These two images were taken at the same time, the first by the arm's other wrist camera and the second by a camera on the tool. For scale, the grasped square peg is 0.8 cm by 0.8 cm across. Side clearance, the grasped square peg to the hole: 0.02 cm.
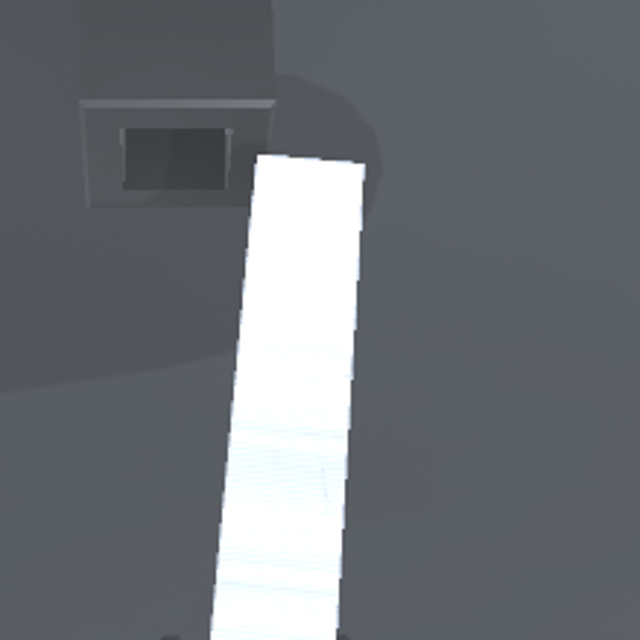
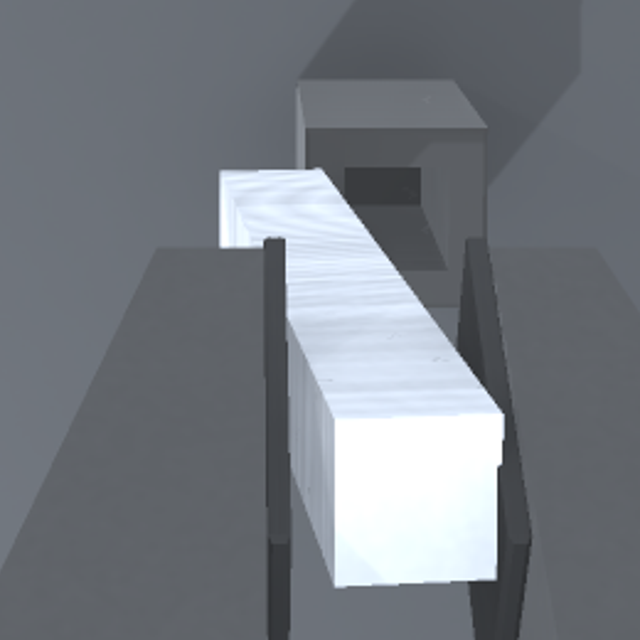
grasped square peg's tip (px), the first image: (305, 188)
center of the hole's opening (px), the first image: (175, 160)
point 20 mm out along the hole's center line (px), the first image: (177, 392)
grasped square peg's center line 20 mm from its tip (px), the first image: (287, 423)
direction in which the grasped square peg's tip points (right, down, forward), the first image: [0.11, -0.90, 0.43]
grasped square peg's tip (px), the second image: (271, 220)
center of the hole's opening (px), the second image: (396, 219)
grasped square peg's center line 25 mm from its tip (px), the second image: (317, 307)
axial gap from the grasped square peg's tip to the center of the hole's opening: 2.3 mm
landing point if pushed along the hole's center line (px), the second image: (270, 213)
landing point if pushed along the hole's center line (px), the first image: (304, 163)

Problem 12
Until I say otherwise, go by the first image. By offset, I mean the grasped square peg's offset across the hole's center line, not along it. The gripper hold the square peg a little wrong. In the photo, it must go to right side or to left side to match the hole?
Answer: Left side

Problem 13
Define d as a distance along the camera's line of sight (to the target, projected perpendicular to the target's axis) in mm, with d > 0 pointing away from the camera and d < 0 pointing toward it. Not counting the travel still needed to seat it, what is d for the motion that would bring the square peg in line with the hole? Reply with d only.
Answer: -1.1

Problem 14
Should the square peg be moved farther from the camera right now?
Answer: No

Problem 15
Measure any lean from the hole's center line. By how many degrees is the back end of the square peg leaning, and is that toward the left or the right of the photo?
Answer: 6°, toward the left.

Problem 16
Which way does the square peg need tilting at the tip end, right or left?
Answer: Left

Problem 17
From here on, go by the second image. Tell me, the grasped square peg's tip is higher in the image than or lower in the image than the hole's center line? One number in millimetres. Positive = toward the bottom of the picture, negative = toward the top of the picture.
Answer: -0.4
